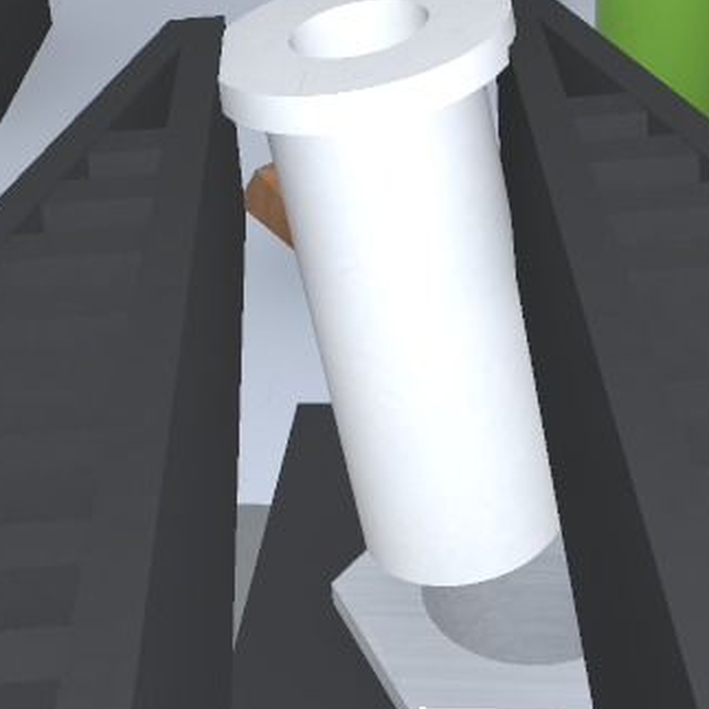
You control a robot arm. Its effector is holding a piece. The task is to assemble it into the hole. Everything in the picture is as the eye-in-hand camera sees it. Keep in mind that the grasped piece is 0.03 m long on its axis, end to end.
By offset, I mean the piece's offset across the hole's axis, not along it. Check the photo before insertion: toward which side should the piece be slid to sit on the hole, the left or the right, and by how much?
The right, 3.8 mm
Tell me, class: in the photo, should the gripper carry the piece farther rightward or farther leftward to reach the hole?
It should carry it farther rightward.
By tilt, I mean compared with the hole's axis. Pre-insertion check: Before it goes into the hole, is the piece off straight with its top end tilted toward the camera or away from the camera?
Its top end is tilted 2° away from the camera.
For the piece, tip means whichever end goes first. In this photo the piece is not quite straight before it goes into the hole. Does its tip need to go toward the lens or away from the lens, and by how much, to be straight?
Away from the lens, 2°
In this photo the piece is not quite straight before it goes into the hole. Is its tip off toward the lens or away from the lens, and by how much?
Toward the lens, 2°
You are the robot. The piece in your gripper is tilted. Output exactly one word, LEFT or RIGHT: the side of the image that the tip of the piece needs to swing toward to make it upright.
LEFT
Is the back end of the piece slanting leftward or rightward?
It slants leftward.
